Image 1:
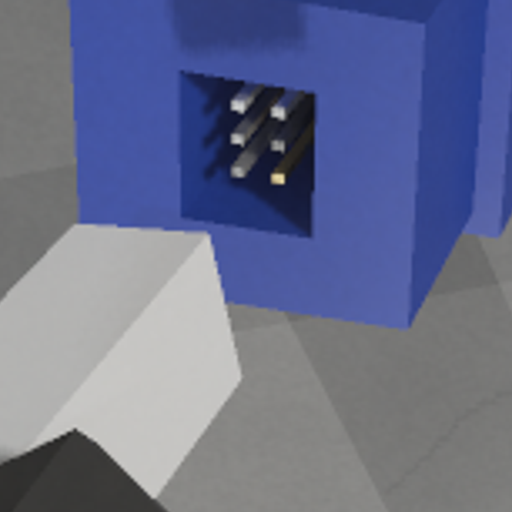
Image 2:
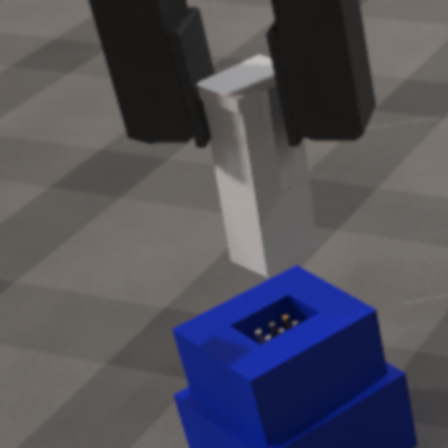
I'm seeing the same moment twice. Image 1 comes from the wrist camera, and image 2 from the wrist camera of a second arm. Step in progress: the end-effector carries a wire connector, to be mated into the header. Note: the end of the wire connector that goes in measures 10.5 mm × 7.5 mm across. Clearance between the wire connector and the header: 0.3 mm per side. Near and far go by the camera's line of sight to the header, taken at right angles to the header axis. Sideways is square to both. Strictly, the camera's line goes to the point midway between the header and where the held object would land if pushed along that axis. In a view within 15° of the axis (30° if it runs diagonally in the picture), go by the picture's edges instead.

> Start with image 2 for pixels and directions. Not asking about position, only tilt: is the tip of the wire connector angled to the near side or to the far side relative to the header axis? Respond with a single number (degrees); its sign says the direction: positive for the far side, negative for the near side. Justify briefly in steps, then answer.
If it were straight, the wire connector would be seen about 60° from end-on
It's seen about 58° from end-on
Its tail end leans 60 - 58 = 2° to the near side, so its tip points to the far side
Answer: 2

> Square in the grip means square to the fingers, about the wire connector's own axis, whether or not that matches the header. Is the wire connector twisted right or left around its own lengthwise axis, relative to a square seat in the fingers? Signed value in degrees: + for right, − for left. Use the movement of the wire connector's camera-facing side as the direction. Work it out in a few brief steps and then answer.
Across its tip, its midline runs from [249, 270] to [299, 240]
Square in the fingers, that would run from [266, 274] to [283, 236]
So it's rolled about 31° left
Answer: -31

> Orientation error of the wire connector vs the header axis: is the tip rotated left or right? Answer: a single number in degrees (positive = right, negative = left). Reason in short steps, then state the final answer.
Tip at [275, 255]
20 mm back along its center line: [257, 136]
If it were straight, that would be at [247, 135]
The difference has a component of 9.0 px right
At about 7.27 px/mm, that's 9.0 / 7.27 = 1.2 mm
Its tail end leans asin(1.2 / 20) = 3° that way, so its tip points left
Answer: -3

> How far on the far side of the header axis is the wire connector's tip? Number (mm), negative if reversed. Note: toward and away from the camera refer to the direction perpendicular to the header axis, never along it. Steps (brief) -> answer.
Image 2: tip at [275, 255], header at [274, 319]
Image 1: tip at [163, 299], header at [247, 156]
Let g be the gap along the axis, d the offset away from image 2's camera, and s the offset to the right in image 2
s ≈ 2.1 mm
In image 2 it looks 9.4 mm out along the axis: 0.84 g + 0.54 d = 9.4
In image 1 it looks 1.2 mm across the axis (right is positive): 1.0 d = 1.2
Solving: g = 10.4 mm, d = 1.2 mm
Answer: 1.2

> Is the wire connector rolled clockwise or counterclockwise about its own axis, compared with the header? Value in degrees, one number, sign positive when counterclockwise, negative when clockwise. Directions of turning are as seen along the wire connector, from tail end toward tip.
9

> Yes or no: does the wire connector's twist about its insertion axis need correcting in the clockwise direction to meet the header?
Yes
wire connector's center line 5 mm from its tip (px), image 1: [111, 361]
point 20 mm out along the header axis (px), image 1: [67, 384]
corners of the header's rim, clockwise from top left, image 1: [178, 70], [316, 93], [312, 238], [180, 218]
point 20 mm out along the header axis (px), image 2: [248, 206]
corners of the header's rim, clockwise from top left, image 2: [229, 325], [288, 294], [319, 312], [260, 345]
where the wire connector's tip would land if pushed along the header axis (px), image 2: [287, 312]
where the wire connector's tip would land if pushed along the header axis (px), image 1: [247, 189]
